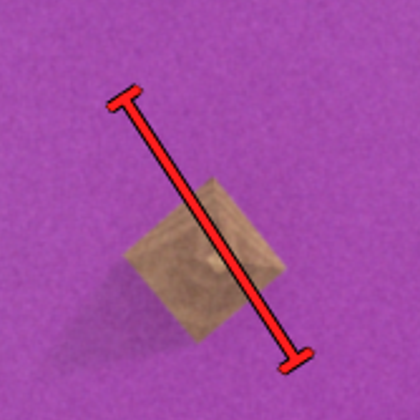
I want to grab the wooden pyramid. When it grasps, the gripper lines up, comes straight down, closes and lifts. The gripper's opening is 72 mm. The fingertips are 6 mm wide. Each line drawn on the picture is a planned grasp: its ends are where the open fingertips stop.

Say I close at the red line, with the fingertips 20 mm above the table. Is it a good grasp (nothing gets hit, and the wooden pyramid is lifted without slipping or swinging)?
Yes.
